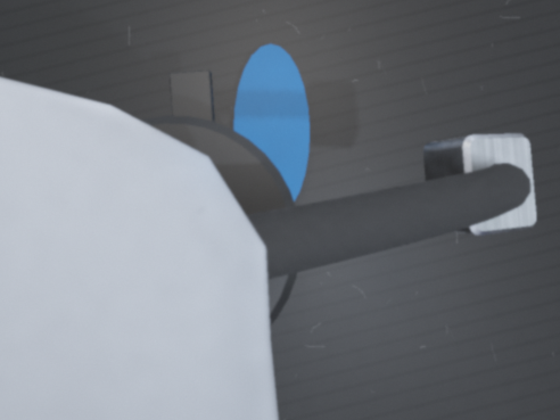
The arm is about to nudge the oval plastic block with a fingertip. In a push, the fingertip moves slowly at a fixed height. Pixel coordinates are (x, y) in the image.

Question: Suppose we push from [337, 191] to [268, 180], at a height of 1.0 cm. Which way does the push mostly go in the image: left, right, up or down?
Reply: left

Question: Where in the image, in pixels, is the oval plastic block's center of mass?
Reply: [271, 131]

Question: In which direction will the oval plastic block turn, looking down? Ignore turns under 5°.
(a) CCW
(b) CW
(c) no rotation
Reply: b
